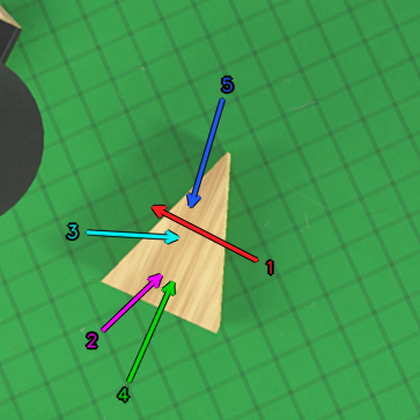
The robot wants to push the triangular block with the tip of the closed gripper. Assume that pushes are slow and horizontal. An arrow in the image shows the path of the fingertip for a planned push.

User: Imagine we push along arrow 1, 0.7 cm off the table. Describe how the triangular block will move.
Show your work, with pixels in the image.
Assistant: The push goes from (256, 260) to (154, 207).
In the image, it goes mostly left.
The center of mass is at (184, 253).
The push's line passes above the center of mass.
Pushing left, above the center of mass, turns it counterclockwise.
Answer: It slides, and turns counterclockwise by about 45° (seen from above).
